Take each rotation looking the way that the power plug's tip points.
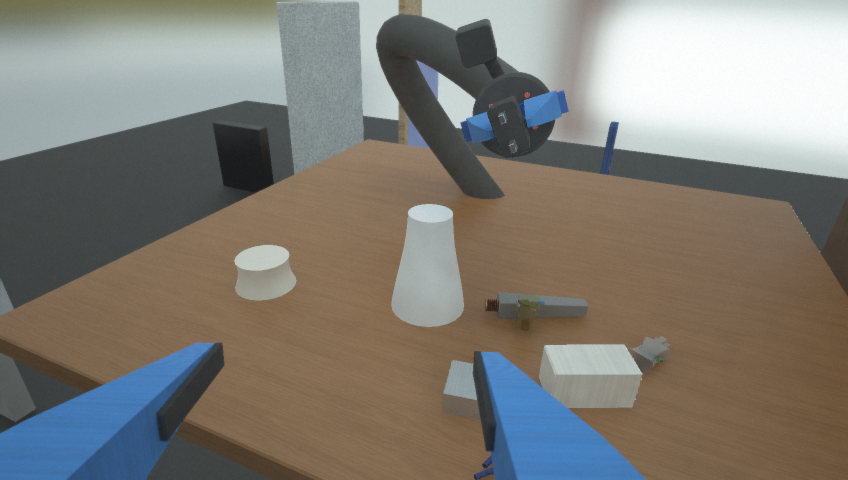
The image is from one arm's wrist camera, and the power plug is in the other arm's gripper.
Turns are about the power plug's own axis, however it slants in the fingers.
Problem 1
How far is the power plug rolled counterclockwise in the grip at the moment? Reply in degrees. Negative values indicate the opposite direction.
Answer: -5
